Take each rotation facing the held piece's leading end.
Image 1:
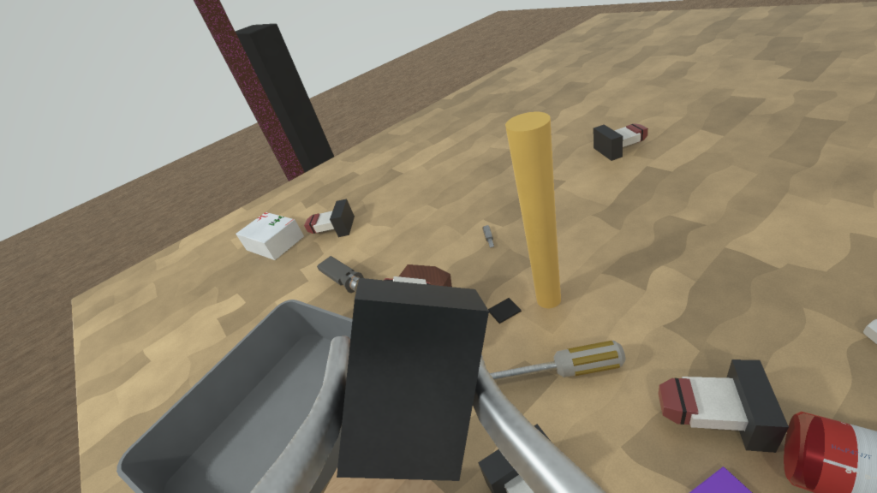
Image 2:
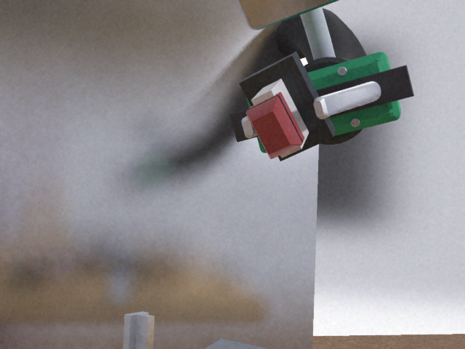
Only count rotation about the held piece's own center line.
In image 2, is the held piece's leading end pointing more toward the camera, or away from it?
Toward

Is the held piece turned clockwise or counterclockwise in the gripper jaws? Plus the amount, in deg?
Counterclockwise, 11°

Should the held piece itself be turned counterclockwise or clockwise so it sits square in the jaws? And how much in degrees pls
Clockwise, 11°
